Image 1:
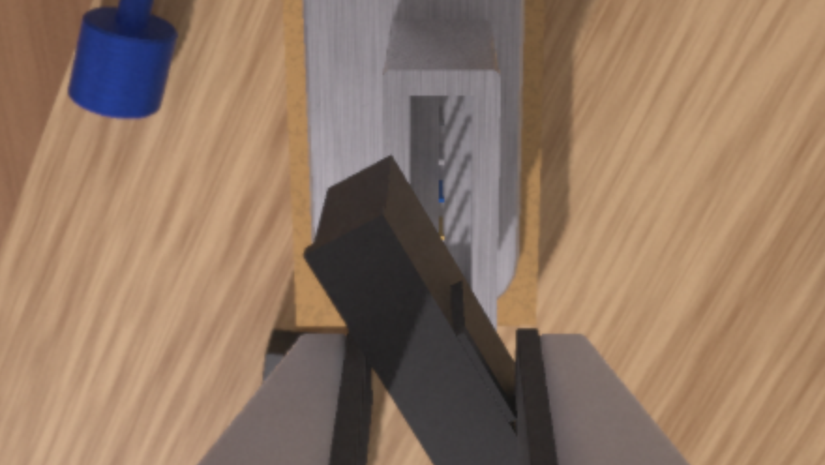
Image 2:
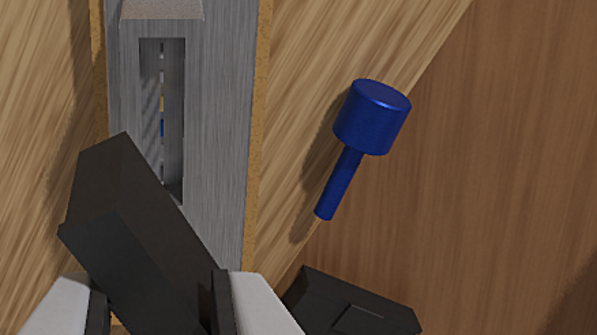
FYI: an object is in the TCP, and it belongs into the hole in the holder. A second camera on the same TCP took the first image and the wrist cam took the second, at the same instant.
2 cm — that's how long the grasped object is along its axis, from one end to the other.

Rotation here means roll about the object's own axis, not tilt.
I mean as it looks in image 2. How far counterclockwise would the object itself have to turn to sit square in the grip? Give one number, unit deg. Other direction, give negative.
-28.8
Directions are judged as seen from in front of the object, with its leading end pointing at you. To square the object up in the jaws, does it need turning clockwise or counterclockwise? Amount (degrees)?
counterclockwise, 28.8°
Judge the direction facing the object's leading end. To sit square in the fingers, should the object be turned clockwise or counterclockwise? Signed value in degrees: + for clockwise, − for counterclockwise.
-28.8
